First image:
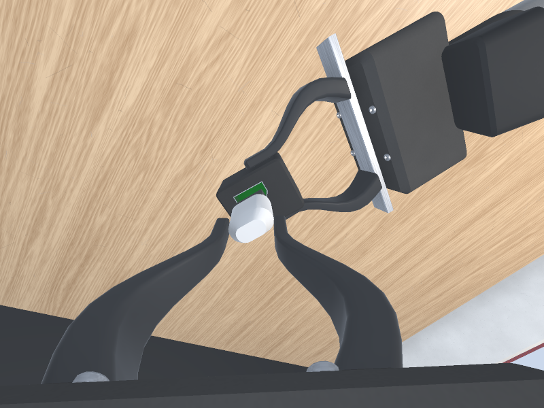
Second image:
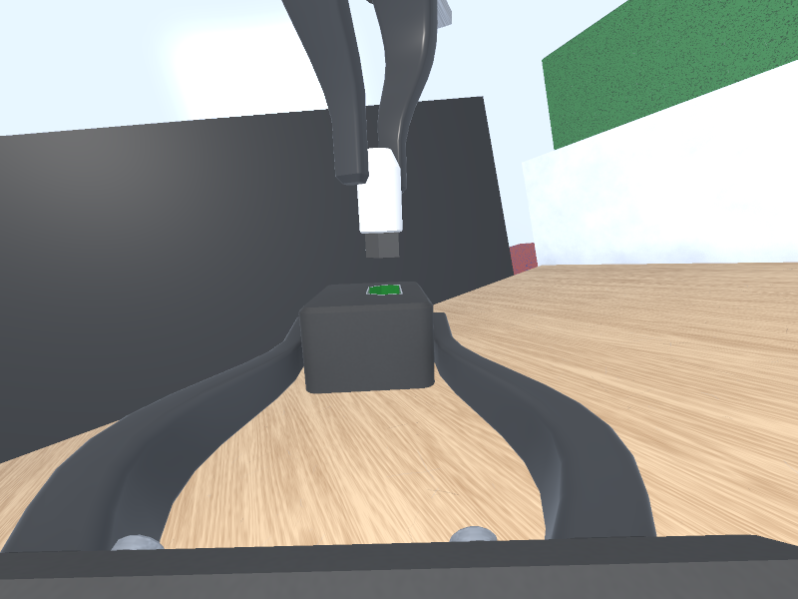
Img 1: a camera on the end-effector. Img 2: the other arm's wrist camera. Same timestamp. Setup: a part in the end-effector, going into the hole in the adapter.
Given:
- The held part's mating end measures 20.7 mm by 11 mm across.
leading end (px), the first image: (251, 204)
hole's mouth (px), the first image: (252, 196)
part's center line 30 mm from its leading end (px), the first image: (251, 227)
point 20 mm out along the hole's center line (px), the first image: (250, 209)
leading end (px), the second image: (382, 255)
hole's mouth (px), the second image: (384, 289)
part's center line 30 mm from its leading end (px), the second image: (378, 166)
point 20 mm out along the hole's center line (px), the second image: (381, 233)
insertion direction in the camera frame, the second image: [0.04, 0.98, 0.19]
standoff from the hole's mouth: 12.3 mm
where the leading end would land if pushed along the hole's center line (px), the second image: (384, 289)
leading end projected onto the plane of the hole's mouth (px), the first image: (252, 196)

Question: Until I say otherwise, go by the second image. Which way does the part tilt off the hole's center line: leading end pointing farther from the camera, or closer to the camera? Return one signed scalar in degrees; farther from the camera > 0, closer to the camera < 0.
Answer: 2
